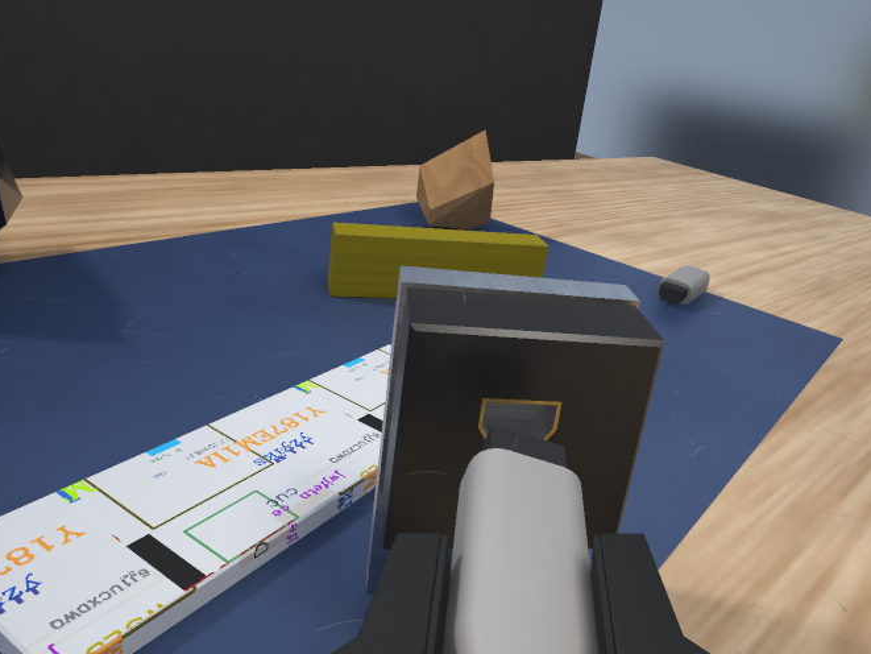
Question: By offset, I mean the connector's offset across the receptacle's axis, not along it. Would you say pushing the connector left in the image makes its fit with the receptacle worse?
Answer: Yes
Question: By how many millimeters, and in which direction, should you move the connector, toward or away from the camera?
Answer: 2.1 mm away from the camera
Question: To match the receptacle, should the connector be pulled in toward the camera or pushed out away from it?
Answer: Pushed out
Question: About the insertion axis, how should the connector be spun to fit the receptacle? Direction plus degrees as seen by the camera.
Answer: CCW 11°
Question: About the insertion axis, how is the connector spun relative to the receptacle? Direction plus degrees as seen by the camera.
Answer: CW 11°
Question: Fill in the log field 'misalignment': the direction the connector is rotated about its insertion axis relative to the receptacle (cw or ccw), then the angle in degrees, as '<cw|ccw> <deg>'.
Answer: cw 11
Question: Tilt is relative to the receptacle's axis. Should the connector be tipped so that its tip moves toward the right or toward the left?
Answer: Its tip should move toward the left.
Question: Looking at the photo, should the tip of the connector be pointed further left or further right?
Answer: It should be pointed further left.
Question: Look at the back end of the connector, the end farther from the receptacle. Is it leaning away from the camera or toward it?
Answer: Away
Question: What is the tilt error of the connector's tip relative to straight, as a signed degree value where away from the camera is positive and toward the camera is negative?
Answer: -2°
